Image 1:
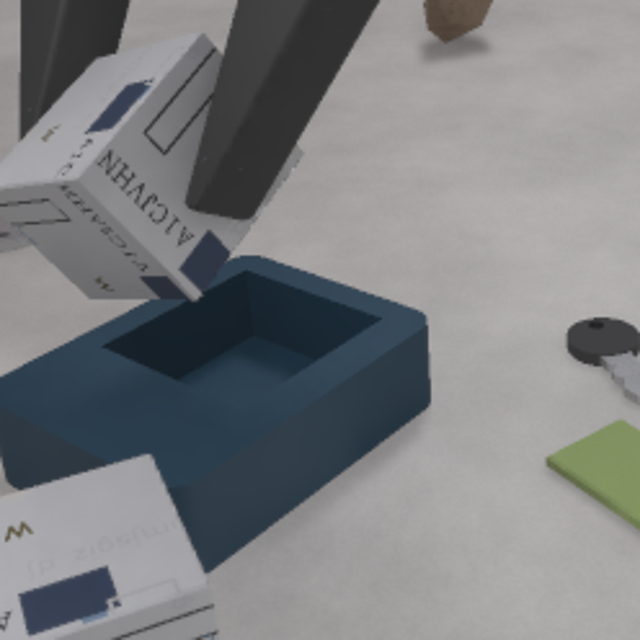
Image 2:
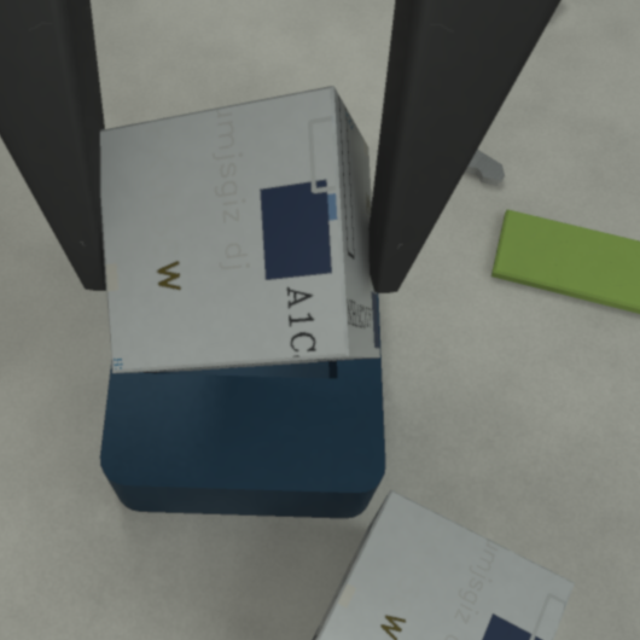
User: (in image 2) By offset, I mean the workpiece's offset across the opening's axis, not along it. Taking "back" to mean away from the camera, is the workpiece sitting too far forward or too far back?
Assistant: too far forward
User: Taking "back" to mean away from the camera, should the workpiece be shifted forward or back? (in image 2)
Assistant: back
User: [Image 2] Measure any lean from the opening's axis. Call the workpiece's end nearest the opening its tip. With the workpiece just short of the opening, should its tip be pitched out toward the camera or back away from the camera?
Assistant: Out toward the camera
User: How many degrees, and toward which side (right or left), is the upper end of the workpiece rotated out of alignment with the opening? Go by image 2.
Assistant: 18° to the left
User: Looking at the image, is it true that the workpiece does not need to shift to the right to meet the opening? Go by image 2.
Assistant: Yes
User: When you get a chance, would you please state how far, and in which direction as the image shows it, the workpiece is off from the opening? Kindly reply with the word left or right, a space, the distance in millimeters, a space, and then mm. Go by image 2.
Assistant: right 7 mm
